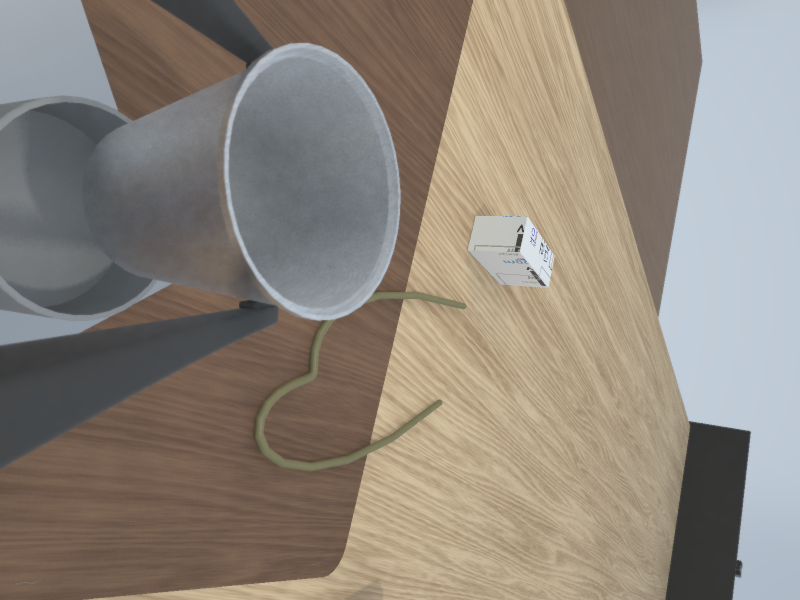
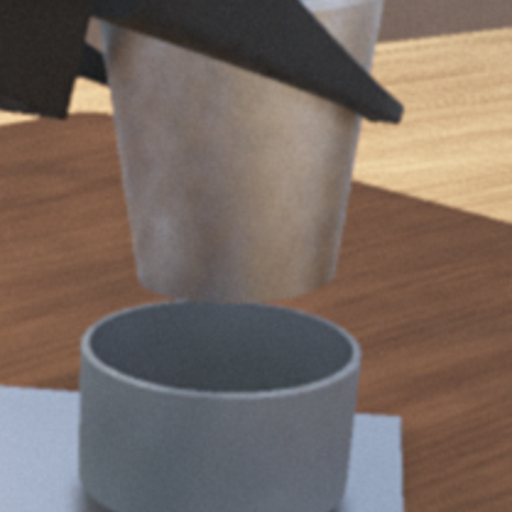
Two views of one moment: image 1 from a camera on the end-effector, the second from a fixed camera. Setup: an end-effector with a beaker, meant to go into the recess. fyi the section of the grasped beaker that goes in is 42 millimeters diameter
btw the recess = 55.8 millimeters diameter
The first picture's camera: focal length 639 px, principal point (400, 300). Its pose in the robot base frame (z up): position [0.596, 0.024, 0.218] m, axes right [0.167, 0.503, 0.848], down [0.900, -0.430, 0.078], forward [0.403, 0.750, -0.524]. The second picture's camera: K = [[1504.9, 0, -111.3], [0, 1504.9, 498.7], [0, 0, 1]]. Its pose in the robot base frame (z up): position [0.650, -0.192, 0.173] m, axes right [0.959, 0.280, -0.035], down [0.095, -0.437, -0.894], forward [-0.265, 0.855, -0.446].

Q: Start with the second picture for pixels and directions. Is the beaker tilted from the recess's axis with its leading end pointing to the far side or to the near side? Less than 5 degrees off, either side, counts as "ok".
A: ok
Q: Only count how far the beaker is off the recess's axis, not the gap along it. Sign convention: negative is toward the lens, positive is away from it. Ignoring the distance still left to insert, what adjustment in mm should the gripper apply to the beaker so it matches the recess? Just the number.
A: -12
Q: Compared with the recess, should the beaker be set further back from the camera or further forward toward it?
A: Further forward
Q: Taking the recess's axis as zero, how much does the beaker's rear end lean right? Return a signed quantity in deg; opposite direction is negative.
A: -3.2
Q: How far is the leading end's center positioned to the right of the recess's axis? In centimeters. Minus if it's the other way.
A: 0.2
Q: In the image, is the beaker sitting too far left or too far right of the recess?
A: Right
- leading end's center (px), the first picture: (155, 202)
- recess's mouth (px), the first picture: (87, 211)
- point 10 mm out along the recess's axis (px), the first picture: (110, 211)
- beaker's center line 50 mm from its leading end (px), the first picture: (293, 188)
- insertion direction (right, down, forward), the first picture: [-0.85, -0.08, 0.52]
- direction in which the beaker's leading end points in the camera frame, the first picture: [-0.84, -0.02, 0.54]
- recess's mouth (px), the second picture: (218, 343)
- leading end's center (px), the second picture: (235, 273)
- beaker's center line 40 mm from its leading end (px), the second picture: (237, 87)
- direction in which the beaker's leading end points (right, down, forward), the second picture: [0.09, 0.90, 0.42]
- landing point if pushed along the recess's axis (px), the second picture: (231, 324)
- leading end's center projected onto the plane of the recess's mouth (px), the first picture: (128, 202)
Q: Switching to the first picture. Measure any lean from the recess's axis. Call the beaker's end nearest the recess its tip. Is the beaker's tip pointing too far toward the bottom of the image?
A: Yes
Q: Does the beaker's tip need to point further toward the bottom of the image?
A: No
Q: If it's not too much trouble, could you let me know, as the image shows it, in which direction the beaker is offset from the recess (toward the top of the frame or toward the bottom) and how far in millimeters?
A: Toward the top of the frame, 2 mm
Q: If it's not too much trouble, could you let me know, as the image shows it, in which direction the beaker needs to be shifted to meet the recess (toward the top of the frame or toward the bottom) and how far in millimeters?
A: Toward the bottom of the frame, 2 mm
